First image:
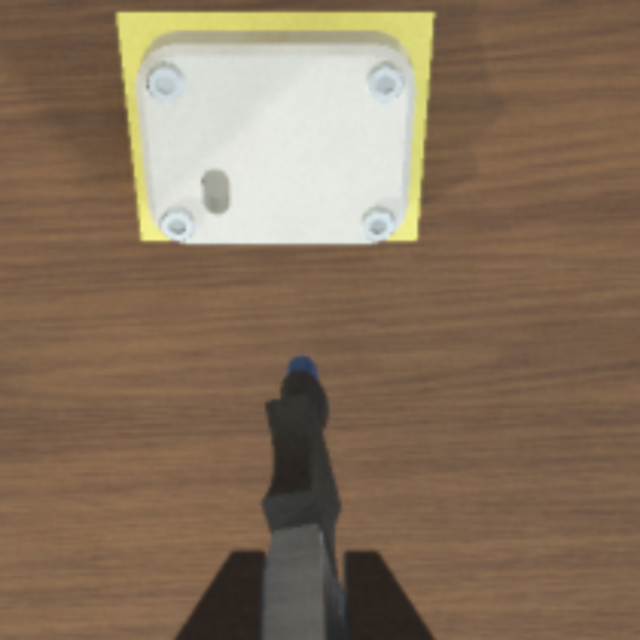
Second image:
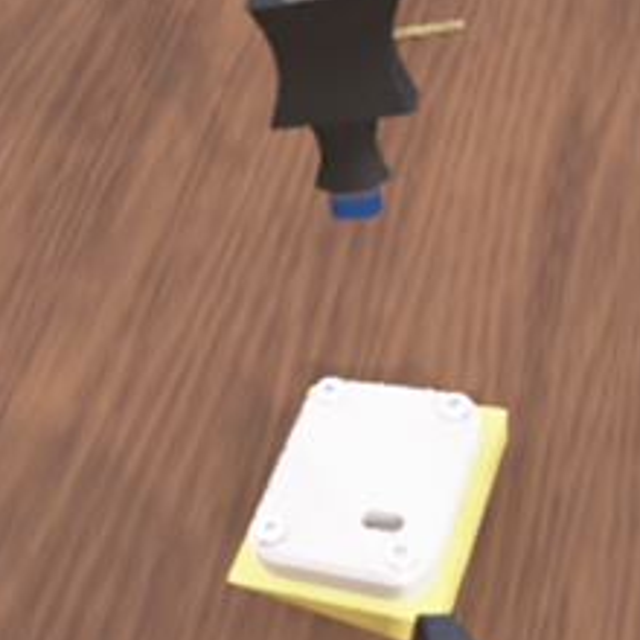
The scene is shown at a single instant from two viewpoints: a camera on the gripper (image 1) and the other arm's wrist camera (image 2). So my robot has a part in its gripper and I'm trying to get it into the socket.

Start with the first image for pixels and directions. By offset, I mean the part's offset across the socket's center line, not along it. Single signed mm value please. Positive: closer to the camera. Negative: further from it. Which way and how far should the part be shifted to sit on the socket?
-4.0
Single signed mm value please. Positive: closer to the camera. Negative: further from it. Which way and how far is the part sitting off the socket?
4.0
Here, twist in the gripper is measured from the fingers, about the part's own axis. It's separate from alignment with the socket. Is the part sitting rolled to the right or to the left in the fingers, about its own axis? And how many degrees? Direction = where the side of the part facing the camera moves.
left, 11.9 degrees
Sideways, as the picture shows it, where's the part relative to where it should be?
Too far right
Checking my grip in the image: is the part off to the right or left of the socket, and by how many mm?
Right, 15.7 mm
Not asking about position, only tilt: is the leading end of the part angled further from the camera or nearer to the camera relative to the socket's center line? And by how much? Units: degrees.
nearer, 0.4 degrees
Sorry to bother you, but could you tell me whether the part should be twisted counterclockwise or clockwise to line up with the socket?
Clockwise
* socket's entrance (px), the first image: (216, 191)
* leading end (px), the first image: (304, 377)
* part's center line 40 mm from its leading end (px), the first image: (305, 587)
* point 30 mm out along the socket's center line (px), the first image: (205, 281)
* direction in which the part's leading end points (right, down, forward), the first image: [0.00, -0.69, 0.72]
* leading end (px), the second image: (357, 211)
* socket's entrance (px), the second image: (382, 521)
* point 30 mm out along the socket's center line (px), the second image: (364, 418)
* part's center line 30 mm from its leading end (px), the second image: (331, 23)
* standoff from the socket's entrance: 59.5 mm
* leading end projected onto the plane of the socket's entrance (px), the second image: (393, 455)
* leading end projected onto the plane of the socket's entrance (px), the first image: (304, 178)
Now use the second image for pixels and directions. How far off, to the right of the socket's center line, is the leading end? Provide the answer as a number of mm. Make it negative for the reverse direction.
4.0
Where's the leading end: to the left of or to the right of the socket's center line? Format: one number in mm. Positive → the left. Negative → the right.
-4.0
